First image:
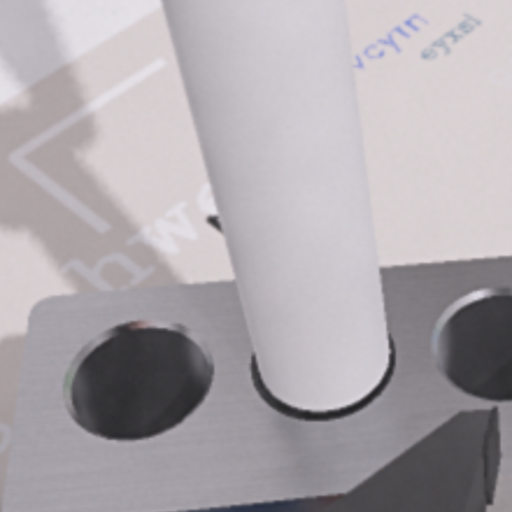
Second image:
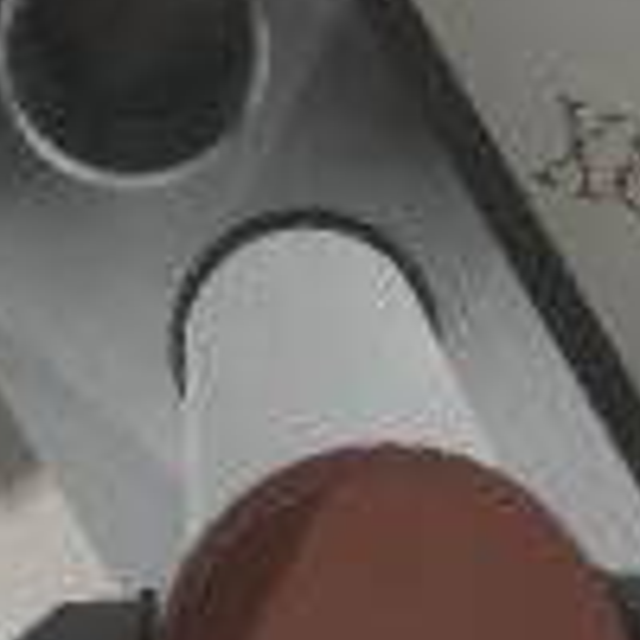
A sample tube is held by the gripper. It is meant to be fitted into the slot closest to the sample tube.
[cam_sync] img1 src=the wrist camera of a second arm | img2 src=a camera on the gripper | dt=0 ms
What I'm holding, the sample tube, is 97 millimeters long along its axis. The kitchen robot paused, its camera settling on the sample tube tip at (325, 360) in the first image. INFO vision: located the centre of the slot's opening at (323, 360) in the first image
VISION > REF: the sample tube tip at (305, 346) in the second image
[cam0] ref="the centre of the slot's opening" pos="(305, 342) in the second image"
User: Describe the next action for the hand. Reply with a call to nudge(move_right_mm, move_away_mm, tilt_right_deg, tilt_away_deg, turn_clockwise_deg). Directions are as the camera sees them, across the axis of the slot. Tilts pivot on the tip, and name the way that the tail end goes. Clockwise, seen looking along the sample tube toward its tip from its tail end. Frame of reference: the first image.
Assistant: nudge(-0.2, 0.2, 0, 0, 0)
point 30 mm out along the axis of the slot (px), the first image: (295, 216)
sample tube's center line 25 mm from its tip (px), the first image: (302, 243)
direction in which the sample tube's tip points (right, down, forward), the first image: [-0.04, 0.62, 0.78]
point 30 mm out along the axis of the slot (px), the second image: (324, 420)
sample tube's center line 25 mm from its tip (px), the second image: (321, 410)
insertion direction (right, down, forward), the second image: [-0.01, -0.14, 0.99]
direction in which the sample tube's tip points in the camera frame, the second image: [-0.01, -0.14, 0.99]
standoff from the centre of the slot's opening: 0.0002 m
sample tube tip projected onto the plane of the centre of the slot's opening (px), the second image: (305, 346)
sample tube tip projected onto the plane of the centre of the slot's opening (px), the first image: (325, 360)

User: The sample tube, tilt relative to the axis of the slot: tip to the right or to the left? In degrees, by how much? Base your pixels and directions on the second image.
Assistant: 0.0°
